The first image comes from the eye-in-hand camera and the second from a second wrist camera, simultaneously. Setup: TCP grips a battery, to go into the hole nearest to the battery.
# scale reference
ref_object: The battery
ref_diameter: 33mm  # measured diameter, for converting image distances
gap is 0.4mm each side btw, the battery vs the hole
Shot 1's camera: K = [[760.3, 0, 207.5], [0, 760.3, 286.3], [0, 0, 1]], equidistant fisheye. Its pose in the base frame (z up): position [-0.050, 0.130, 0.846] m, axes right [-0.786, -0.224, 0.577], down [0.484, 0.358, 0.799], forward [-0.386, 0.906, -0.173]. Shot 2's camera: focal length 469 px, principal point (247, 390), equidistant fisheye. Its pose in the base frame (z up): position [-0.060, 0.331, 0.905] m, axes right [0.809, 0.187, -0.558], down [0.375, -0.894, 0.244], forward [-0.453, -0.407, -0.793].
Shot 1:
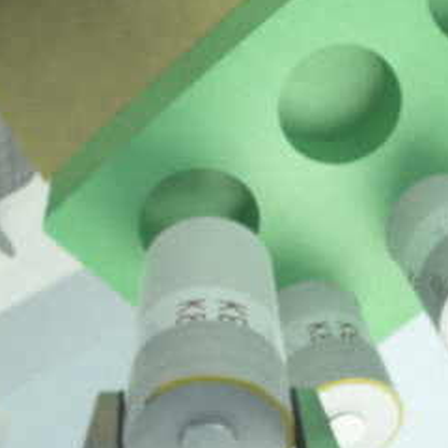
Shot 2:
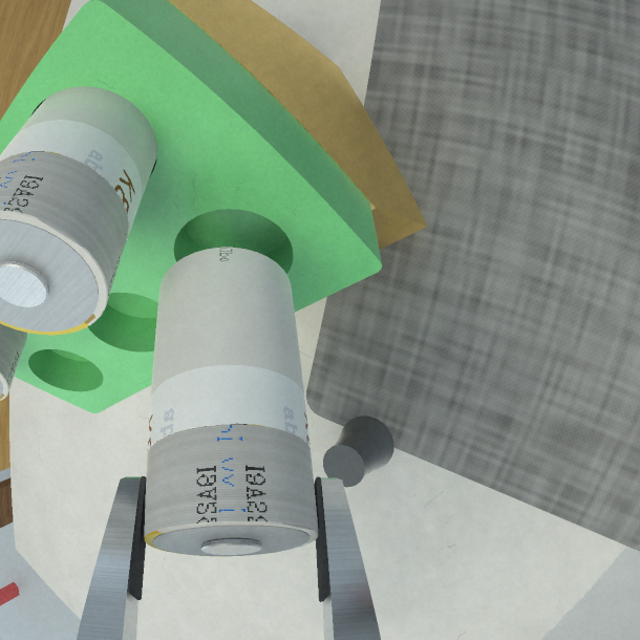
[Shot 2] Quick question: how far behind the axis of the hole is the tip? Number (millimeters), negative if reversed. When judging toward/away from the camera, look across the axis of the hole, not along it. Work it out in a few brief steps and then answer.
Shot 2: tip at (225, 294), hole at (233, 255)
Shot 1: tip at (207, 273), hole at (199, 224)
Let g be the gap along the axis, d the offset away from shot 2's camera, and s the offset to the right in shot 2
s ≈ -0.8 mm
In shot 2 it looks 9.8 mm out along the axis: 0.69 g + 0.72 d = 9.8
In shot 1 it looks 12.7 mm out along the axis: 0.48 g - 0.84 d - 0.25 s = 12.7
Solving: g = 18.6 mm, d = -4.2 mm
Answer: -4.2
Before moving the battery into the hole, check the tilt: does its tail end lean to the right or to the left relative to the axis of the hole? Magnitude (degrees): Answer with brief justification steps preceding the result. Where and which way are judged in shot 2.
Tip at (225, 294)
50 mm back along its center line: (229, 489)
If it were straight, that would be at (204, 488)
The difference has a component of 25.0 px to the right
At about 5.08 px/mm, that's 25.0 / 5.08 = 4.9 mm
Its tail end leans asin(4.9 / 50) = 6° that way, so its tip points to the left
Answer: right, 6°
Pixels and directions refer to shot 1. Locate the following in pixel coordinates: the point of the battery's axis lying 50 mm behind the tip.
(208, 404)
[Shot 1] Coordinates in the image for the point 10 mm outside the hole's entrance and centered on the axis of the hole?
(202, 242)
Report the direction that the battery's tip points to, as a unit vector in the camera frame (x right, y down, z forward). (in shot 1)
[-0.01, -0.54, 0.84]
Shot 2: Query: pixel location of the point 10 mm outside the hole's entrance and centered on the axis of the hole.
(230, 281)
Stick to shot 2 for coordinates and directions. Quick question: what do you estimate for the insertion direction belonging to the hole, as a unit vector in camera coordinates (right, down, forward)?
[0.06, -0.87, 0.50]
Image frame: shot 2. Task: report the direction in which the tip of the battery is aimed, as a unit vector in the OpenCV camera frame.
[-0.04, -0.87, 0.49]
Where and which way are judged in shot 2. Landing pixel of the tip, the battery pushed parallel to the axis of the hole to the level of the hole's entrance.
(231, 244)
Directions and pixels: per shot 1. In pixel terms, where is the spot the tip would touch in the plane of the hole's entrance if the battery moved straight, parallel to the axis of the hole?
(200, 237)
